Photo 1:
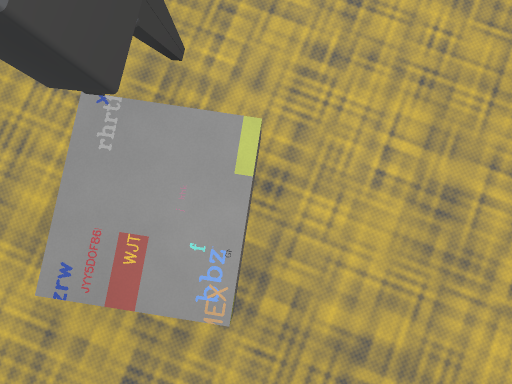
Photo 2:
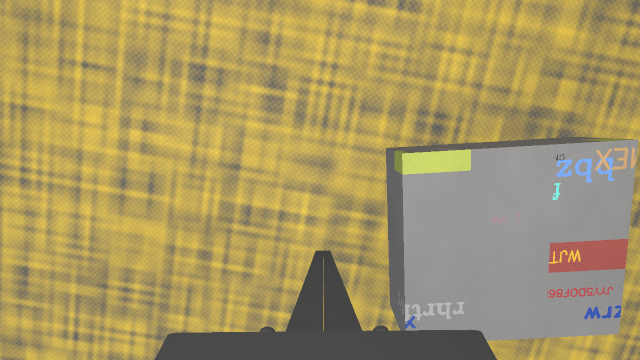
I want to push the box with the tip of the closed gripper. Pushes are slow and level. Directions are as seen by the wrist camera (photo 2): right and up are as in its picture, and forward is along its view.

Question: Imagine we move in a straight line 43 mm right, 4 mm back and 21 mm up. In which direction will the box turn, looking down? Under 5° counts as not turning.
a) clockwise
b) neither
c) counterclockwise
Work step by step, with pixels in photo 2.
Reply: The push goes from [323, 254] to [416, 211].
In photo 2, it goes mostly right.
The center of mass is at [494, 234]. Projected to the push's height, it's at [490, 232].
The push's line passes above the center of mass.
Pushing right, above the center of mass, turns it clockwise.
Answer: a

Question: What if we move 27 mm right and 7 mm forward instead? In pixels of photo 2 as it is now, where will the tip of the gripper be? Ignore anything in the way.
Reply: [377, 251]
